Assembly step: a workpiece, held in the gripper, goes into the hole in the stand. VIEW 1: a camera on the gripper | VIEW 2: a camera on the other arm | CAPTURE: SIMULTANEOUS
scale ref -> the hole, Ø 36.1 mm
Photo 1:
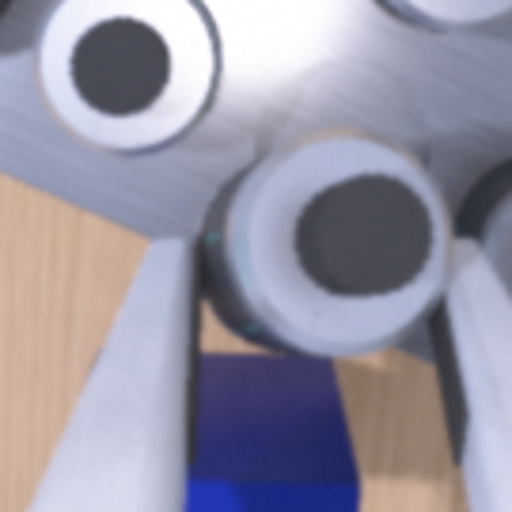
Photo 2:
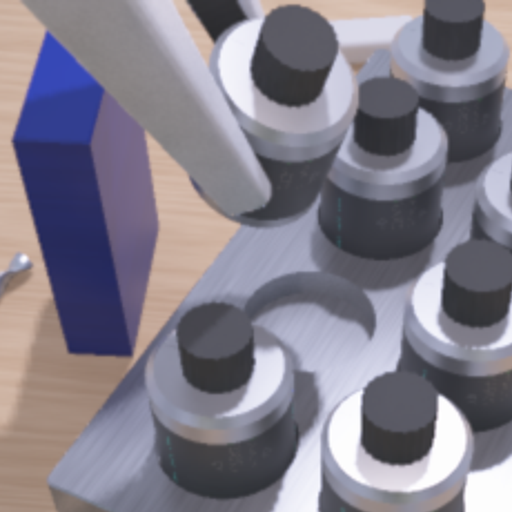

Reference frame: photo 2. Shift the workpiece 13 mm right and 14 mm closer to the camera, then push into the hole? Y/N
No. Tilt the workpiece's back end 15 degrees left and 15 degrees farther from the camera, pivoting on its leading end. Then make that move, and push it straight in.
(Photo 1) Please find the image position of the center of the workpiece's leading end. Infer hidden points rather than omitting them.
(286,255)
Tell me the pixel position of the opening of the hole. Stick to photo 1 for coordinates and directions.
(342,148)
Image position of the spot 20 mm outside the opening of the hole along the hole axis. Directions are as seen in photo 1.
(350,162)
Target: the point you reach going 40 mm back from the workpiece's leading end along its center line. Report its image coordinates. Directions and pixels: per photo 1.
(357,238)
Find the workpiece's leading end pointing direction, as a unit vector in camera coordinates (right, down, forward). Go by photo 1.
[-0.22, 0.07, 0.97]
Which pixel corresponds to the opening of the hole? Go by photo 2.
(309,319)
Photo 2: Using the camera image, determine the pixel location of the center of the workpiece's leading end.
(252,172)
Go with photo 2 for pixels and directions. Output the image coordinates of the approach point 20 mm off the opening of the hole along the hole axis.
(308,264)
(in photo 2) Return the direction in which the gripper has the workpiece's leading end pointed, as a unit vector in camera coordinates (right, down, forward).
[-0.28, 0.32, 0.90]
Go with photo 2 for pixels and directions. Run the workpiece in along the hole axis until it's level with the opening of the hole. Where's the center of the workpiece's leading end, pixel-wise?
(259,284)
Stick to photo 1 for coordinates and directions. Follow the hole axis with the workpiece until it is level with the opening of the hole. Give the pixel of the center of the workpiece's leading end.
(280,215)
